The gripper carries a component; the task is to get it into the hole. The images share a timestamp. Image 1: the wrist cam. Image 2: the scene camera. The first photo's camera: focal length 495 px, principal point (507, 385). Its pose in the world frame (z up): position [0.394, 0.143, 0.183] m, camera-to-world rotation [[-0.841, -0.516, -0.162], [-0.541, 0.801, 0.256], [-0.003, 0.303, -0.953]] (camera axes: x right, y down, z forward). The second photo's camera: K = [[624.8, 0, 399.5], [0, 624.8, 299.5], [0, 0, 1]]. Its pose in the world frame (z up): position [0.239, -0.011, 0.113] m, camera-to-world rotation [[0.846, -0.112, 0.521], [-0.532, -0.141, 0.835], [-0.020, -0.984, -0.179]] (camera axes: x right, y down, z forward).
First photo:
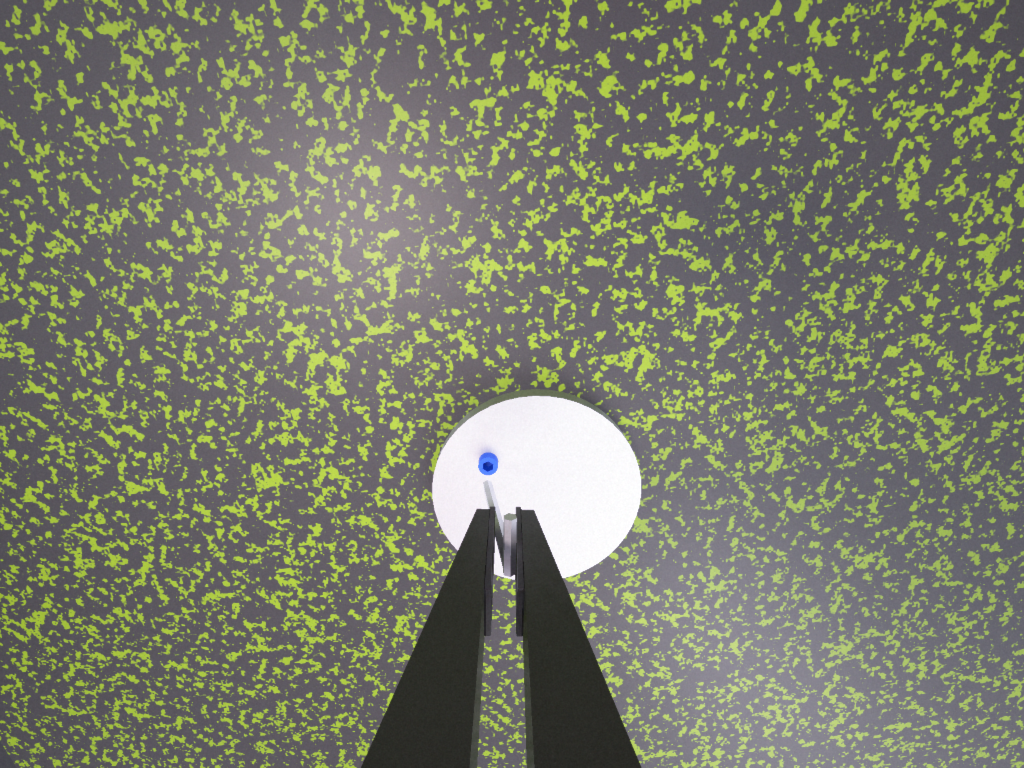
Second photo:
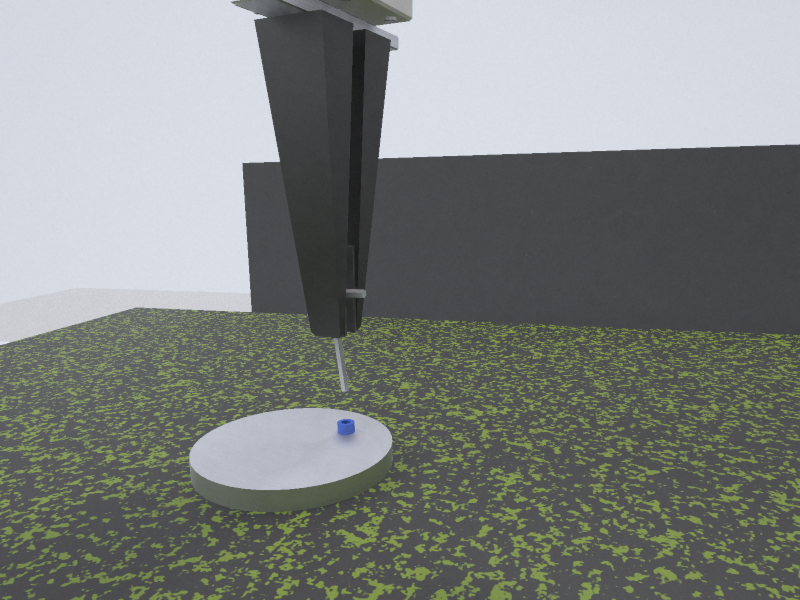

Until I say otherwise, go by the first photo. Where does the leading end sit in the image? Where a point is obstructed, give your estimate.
(487, 484)
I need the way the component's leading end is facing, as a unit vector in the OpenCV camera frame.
[-0.17, -0.31, 0.93]
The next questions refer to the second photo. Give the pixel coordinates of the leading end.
(345, 390)
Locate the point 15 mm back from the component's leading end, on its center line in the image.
(340, 358)
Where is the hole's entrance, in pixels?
(345, 422)
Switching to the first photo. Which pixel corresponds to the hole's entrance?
(488, 466)
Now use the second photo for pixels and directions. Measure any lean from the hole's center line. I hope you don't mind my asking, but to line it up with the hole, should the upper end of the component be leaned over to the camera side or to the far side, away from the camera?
Far side
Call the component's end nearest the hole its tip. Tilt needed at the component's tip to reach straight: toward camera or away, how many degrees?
Toward, 8.2°
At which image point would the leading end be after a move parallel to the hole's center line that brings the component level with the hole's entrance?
(346, 422)
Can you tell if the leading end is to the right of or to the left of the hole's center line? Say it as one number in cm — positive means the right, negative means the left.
0.04
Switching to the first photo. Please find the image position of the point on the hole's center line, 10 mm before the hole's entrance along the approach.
(486, 479)
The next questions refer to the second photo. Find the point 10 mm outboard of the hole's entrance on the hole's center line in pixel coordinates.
(345, 400)
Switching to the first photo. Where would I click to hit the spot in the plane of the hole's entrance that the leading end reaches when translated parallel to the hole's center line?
(488, 465)
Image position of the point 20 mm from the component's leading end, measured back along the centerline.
(495, 516)
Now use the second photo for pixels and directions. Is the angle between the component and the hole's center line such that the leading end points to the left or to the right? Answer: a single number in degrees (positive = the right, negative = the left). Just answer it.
5.9
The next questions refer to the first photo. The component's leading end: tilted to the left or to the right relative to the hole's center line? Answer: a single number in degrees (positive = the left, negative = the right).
10.1
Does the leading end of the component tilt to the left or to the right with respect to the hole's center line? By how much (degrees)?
10.1° left
